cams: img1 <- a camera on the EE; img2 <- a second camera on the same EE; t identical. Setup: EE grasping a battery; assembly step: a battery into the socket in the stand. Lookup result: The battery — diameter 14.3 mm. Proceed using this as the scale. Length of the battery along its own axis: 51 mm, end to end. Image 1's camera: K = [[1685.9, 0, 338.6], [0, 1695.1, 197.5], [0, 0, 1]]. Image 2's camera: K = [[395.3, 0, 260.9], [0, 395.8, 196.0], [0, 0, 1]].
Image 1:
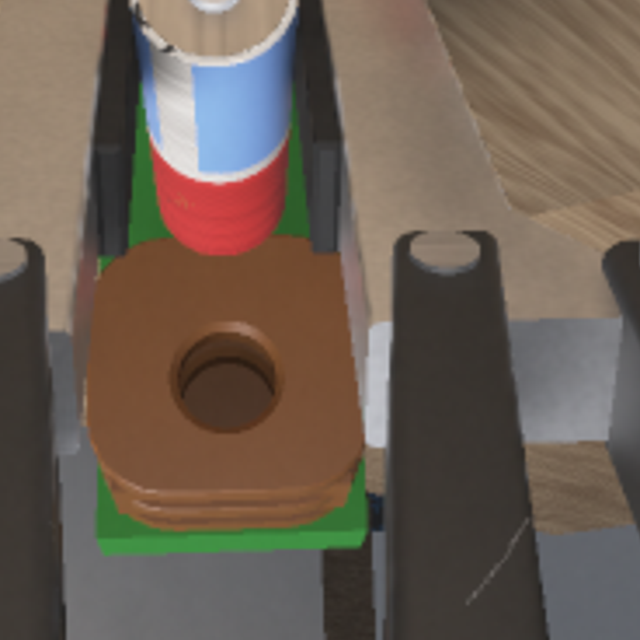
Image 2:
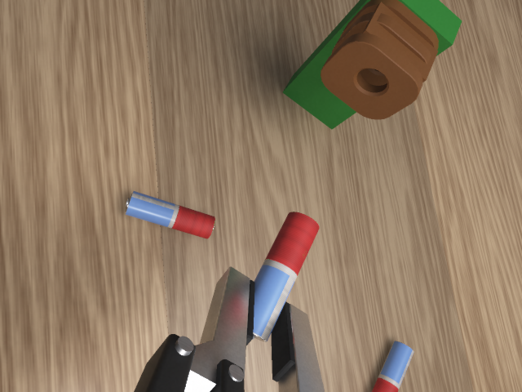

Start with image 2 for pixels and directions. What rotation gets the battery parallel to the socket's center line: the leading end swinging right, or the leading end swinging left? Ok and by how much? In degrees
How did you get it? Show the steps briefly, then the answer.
Leading end at [303, 220]
30 mm back along its center line: [272, 285]
If it were straight, that would be at [272, 284]
The difference has a component of 0.4 px right
At about 2.59 px/mm, that's 0.4 / 2.59 = 0.2 mm
Its back end leans asin(0.2 / 30) = 0° that way
Final answer: 0°
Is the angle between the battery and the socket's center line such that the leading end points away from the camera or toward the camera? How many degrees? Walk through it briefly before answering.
If it were straight, the battery would be seen about 68° from end-on
It's seen about 68° from end-on
Its back end leans 68 - 68 = 0°
Final answer: 0°
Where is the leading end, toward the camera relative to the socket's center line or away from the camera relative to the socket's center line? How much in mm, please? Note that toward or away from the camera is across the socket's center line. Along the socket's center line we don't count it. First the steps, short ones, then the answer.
Image 2: leading end at [303, 220], socket at [370, 82]
Image 1: leading end at [222, 196], socket at [227, 377]
Let g be the gap along the axis, d the offset away from image 2's camera, and s the offset to the right in image 2
s ≈ 0.3 mm
In image 2 it looks 60.0 mm out along the axis: 0.73 g + 0.69 d = 60.0
In image 1 it looks 20.0 mm out along the axis: 0.25 g + 0.91 d - 0.33 s = 20.0
Solving: g = 82.8 mm, d = -0.7 mm
Final answer: toward, 0.7 mm
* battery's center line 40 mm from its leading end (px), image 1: [216, 39]
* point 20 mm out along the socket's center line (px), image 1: [226, 343]
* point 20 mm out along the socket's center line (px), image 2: [356, 111]
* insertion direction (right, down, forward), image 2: [0.45, -0.81, 0.39]
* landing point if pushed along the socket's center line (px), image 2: [371, 82]
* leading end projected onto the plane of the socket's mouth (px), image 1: [226, 380]
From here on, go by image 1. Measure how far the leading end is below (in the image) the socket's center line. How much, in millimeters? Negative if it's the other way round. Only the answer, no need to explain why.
0.6
